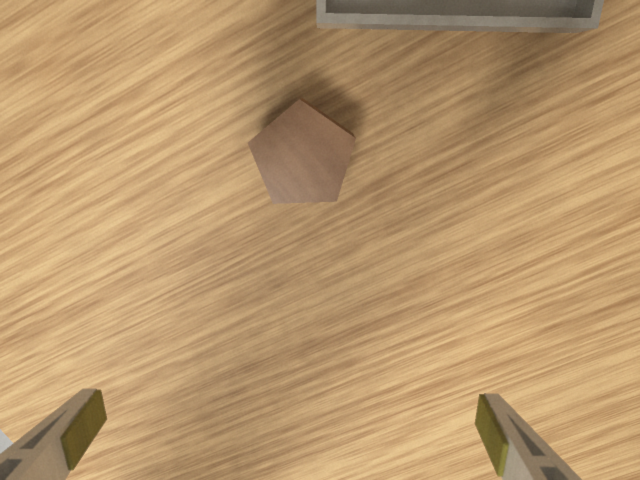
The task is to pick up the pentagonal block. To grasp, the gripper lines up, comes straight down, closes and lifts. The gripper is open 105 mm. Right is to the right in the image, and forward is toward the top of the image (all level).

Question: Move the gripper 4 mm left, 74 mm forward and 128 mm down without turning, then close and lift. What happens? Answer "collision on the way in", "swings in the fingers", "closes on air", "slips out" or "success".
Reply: slips out

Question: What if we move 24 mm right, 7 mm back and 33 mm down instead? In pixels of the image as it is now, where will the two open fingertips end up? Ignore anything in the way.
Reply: (220, 355) and (512, 359)

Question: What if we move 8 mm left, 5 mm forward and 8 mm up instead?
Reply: (55, 410) and (456, 415)

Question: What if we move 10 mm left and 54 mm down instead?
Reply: (145, 310) and (406, 312)

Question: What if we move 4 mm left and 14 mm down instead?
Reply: (113, 373) and (448, 376)

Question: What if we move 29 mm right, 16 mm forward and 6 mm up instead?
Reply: (193, 371) and (603, 375)

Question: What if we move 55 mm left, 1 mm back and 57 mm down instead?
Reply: (39, 306) and (294, 309)
